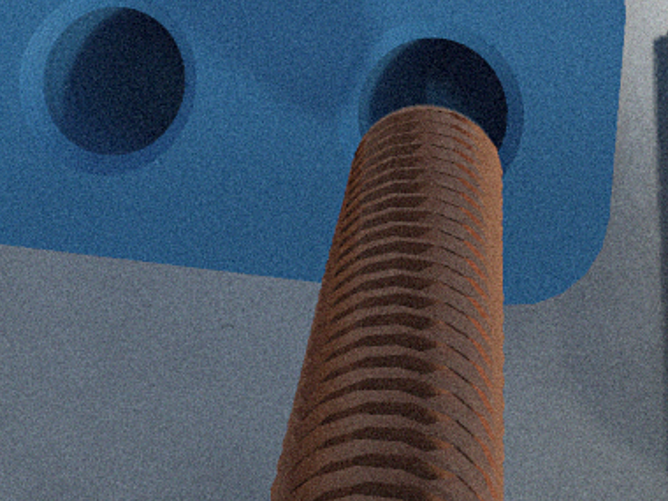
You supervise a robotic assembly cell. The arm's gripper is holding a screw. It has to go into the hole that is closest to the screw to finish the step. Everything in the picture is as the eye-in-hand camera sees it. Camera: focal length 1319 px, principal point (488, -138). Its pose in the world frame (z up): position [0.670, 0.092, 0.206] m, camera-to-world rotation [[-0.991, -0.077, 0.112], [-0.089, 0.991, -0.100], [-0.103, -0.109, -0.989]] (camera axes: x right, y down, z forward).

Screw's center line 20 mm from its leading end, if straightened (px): (392, 198)
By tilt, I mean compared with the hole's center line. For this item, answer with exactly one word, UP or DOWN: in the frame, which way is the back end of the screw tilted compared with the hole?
DOWN
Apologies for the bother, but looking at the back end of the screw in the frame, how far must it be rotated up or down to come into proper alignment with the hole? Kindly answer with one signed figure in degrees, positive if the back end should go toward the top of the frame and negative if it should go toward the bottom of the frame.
+20°
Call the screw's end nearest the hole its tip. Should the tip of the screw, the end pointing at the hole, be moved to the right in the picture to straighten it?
Yes
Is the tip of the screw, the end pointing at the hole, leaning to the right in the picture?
No
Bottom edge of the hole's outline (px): (429, 193)
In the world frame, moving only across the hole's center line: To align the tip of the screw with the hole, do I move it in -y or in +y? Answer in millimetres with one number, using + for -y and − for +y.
5
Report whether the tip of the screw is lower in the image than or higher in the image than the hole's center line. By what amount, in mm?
5 mm lower
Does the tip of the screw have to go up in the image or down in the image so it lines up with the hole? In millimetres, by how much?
5 mm up
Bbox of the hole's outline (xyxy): [353, 37, 506, 193]
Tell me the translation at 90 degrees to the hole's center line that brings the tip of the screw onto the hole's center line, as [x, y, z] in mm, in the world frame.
[1.9, -4.6, 0.0]
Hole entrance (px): (429, 115)
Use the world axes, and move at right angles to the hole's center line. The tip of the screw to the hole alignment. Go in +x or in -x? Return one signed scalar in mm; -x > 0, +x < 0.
-2
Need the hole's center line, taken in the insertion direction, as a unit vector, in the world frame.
[0.00, 0.00, -1.00]
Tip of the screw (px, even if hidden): (426, 171)
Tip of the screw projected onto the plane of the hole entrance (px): (442, 158)
